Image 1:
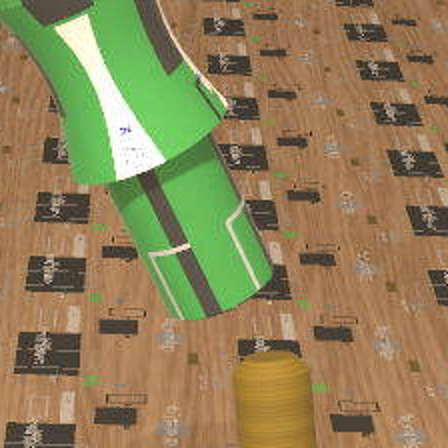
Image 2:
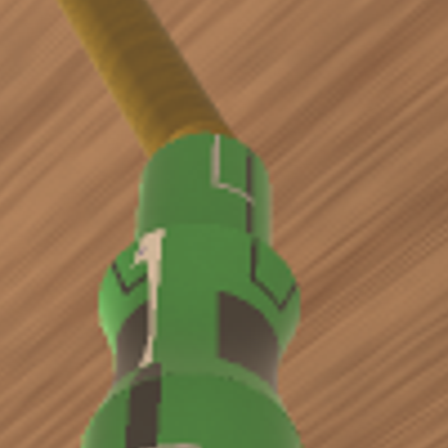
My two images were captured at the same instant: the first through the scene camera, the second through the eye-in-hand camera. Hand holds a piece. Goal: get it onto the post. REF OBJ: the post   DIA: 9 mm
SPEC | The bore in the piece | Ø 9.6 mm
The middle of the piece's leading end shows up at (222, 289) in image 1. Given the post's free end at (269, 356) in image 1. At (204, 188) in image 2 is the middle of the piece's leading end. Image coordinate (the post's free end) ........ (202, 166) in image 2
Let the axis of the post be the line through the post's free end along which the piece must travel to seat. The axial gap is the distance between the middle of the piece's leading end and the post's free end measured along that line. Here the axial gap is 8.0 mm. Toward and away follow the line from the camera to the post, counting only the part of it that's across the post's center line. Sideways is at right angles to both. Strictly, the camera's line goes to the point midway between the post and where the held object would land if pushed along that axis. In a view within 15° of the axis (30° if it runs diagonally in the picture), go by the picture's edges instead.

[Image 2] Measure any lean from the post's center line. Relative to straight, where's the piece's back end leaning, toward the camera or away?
It's leaning toward the camera.

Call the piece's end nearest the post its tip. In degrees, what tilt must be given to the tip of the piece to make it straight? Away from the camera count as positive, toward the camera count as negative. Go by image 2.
-14°

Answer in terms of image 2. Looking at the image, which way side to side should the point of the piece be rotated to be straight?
Left

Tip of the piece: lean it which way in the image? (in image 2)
Left

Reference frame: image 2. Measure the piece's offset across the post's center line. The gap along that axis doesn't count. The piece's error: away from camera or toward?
Toward the camera.
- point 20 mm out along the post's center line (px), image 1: (254, 181)
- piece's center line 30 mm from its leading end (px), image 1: (108, 56)
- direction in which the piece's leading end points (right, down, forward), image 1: [0.41, 0.80, 0.43]
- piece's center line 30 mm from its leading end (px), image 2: (195, 377)
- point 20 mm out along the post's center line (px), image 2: (274, 284)
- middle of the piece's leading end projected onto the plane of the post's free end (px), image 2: (177, 142)
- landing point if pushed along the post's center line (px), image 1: (228, 358)
